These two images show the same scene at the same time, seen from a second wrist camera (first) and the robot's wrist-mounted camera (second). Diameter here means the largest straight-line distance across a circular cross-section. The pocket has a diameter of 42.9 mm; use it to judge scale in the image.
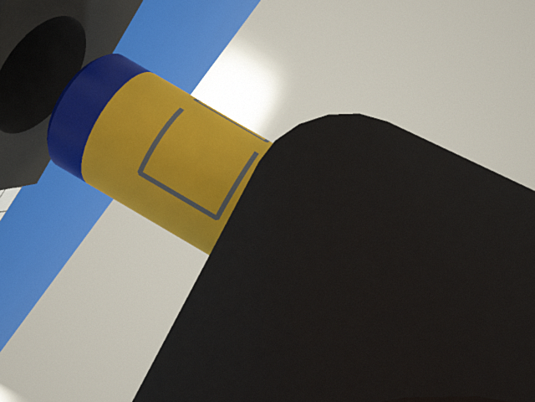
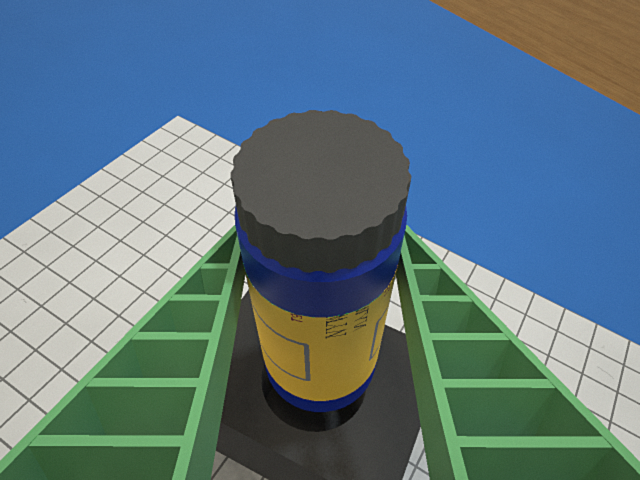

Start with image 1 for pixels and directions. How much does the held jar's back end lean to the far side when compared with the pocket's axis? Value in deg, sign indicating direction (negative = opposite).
-5
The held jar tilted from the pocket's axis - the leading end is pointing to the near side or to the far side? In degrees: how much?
far side, 5°
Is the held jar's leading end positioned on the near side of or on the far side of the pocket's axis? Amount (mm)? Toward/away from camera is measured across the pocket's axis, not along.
far side, 0.7 mm
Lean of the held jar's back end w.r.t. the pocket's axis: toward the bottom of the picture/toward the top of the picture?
up
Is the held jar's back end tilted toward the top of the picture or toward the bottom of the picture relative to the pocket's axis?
up
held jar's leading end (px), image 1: [88, 109]
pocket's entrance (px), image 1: [43, 77]
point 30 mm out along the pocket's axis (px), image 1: [123, 128]
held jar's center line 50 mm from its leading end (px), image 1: [220, 186]
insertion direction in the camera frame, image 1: [-0.84, -0.54, -0.08]
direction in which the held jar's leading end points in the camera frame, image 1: [-0.86, -0.51, 0.01]
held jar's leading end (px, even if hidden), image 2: [320, 359]
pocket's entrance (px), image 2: [314, 378]
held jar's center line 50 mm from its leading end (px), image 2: [320, 290]
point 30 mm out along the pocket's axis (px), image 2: [320, 342]
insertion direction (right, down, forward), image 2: [-0.08, 0.64, 0.76]
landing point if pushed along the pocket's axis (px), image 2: [316, 378]
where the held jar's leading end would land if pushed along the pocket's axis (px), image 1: [42, 80]
